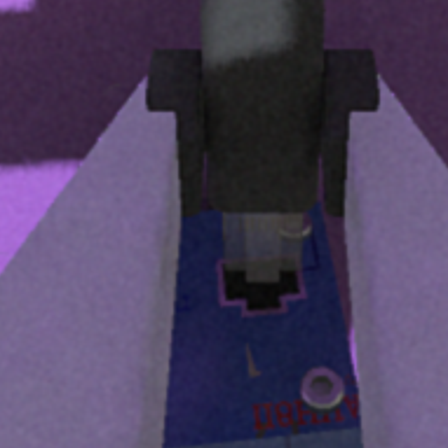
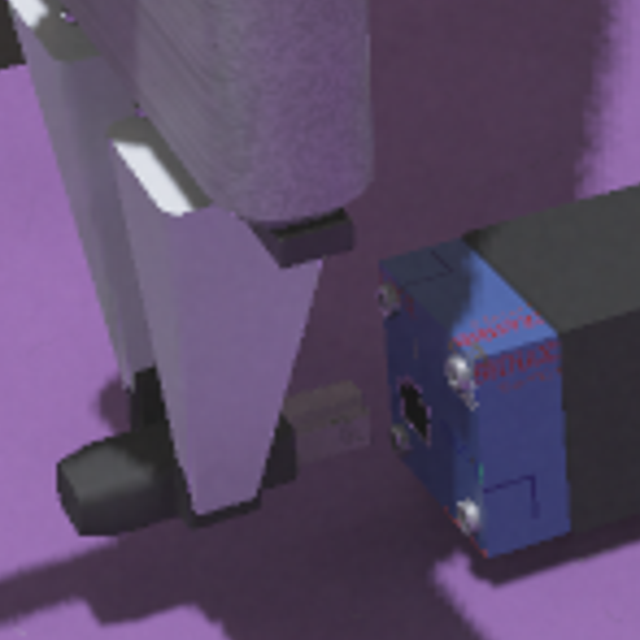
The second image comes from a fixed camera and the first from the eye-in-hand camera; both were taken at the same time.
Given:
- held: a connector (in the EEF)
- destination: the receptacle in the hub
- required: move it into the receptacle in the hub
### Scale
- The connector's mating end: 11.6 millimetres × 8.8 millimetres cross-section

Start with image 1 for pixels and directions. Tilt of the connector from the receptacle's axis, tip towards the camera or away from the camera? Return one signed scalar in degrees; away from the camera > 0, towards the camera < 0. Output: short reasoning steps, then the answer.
If it were straight, the connector would be seen about 39° from end-on
It's seen about 39° from end-on
Its back end leans 39 - 39 = 0°
Final answer: 0
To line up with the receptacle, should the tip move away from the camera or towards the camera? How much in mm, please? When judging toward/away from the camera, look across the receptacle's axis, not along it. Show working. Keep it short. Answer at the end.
Image 1: tip at (262, 252), receptacle at (260, 279)
Image 2: tip at (358, 411), receptacle at (415, 411)
Let g be the gap along the axis, d the offset away from image 1's camera, and s the offset to the right in image 1
s ≈ 0.3 mm
In image 1 it looks 3.8 mm out along the axis: 0.61 g + 0.79 d = 3.8
In image 2 it looks 9.7 mm out along the axis: 0.95 g + 0.2 d + 0.25 s = 9.7
Solving: g = 10.9 mm, d = -3.6 mm
Final answer: 3.6 mm away
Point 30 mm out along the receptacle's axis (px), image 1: (260, 144)
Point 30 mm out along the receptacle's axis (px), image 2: (261, 458)
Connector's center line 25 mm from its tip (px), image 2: (229, 450)
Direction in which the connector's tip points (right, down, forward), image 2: [0.88, -0.19, 0.44]
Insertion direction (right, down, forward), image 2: [0.88, -0.19, 0.44]
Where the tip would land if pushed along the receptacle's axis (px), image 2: (413, 394)
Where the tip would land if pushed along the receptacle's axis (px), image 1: (262, 298)
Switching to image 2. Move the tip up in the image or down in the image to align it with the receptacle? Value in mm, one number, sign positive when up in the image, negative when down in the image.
-3.0
